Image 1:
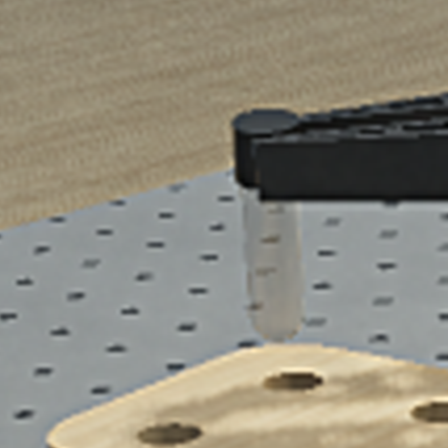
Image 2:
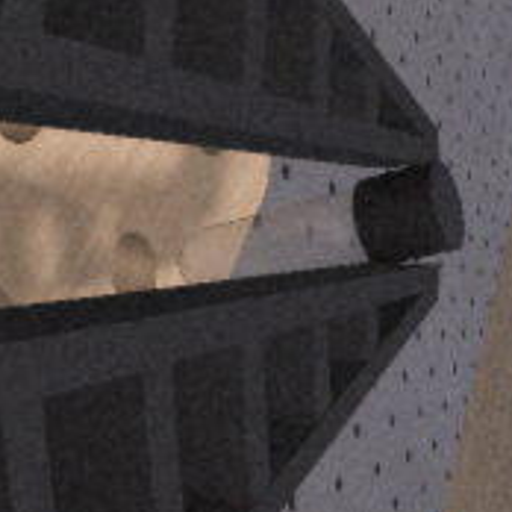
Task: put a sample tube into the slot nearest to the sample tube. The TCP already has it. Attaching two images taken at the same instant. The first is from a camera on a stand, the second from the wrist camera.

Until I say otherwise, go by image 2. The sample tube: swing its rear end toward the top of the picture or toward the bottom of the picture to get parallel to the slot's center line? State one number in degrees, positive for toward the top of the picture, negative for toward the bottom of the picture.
-9.2

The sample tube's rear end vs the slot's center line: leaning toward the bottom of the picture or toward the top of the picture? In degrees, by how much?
Up, 9.2 deg
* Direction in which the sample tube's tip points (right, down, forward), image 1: [0.09, 0.94, 0.34]
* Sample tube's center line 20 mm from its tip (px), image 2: (319, 235)
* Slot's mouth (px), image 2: (134, 270)
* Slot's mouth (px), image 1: (292, 382)
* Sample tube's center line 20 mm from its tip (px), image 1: (271, 220)
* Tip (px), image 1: (278, 338)
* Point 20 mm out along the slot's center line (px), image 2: (263, 265)
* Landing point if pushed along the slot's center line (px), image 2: (142, 269)
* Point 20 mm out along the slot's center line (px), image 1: (283, 258)

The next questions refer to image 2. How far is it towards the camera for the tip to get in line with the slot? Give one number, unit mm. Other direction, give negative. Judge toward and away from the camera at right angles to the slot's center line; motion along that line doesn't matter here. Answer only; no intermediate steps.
+1.6
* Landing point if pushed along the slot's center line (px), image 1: (282, 382)
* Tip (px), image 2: (185, 268)

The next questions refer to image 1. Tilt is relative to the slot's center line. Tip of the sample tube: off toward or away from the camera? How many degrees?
Away, 9.2°

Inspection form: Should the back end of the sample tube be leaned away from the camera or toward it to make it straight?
The back end should be leaned 9.2° away from the camera.
